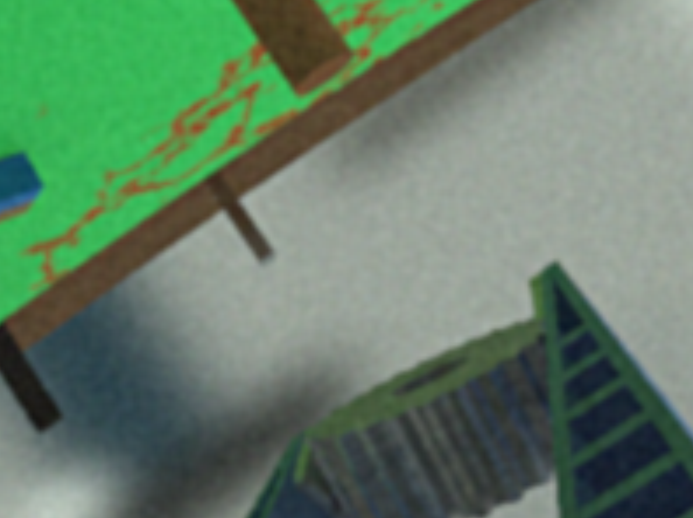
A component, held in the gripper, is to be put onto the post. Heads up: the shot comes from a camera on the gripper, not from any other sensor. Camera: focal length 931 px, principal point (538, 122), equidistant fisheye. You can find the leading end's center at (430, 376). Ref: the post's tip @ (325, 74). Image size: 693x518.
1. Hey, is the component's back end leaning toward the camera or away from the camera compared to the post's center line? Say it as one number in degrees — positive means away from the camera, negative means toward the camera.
3

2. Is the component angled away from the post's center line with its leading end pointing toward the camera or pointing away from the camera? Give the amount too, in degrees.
toward, 3°

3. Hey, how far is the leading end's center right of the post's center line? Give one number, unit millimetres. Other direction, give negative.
-14

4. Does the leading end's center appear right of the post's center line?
no

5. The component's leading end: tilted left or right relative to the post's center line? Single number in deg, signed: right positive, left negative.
11

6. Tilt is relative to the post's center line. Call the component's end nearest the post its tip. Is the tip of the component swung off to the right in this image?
Yes.
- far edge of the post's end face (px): (328, 82)
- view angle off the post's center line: 76°
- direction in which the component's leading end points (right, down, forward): [-0.43, -0.90, 0.06]
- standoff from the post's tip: 45 mm
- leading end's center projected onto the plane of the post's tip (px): (250, 124)
